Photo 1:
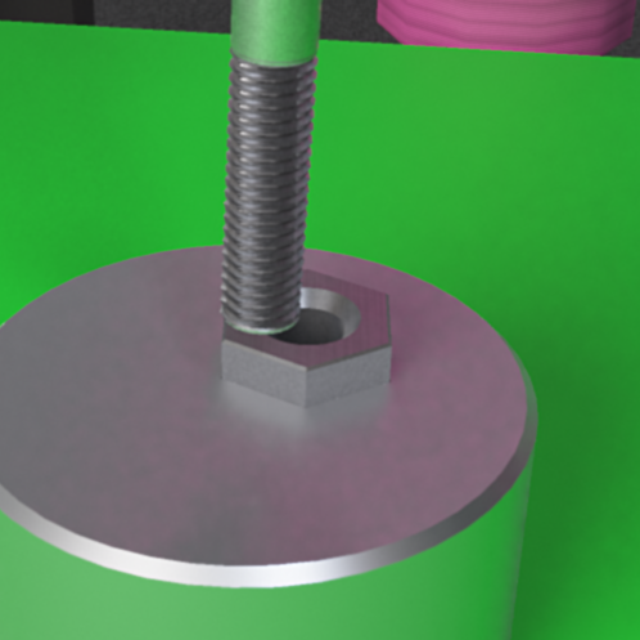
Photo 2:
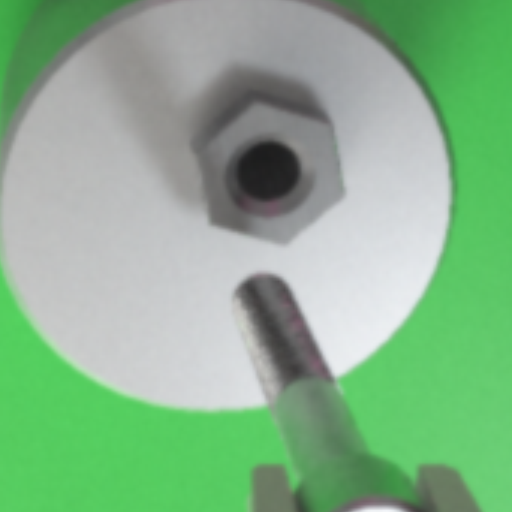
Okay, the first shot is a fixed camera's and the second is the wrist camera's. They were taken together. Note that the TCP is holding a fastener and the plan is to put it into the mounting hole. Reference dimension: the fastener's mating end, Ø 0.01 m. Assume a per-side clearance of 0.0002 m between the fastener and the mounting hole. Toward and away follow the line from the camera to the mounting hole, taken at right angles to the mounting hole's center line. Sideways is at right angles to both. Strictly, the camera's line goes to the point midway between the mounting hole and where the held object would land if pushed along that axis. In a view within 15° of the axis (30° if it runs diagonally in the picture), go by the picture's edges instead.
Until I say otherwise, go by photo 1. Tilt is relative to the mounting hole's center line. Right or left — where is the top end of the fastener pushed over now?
It is pushed over to the right.
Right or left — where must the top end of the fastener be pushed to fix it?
It must be pushed to the left.
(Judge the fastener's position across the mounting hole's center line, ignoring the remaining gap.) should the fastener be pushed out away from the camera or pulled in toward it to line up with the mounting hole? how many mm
pushed out away from the camera, 15.9 mm
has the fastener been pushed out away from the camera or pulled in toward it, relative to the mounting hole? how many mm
pulled in toward the camera, 15.9 mm
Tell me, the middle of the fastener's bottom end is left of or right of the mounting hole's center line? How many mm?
left, 6.0 mm
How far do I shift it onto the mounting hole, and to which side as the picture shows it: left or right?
6.0 mm to the right
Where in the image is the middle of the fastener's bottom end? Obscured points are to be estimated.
x=260, y=314
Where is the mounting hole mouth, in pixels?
x=307, y=315
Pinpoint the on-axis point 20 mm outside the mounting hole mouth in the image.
x=310, y=182
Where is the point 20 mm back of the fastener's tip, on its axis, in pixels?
x=268, y=166
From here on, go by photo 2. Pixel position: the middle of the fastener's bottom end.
x=261, y=299
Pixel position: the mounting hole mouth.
x=270, y=175
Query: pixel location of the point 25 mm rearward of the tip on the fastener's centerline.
x=294, y=376
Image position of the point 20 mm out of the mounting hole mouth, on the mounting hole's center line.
x=291, y=225
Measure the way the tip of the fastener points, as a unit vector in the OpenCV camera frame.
[-0.04, -0.32, 0.95]
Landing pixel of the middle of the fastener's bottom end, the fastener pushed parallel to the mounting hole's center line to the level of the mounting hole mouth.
x=252, y=272
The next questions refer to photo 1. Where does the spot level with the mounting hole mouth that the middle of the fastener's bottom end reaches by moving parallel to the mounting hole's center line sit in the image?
x=260, y=382
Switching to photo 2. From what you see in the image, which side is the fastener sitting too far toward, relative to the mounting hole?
The left
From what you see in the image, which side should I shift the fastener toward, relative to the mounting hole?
The right
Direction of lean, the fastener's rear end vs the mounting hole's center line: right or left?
right
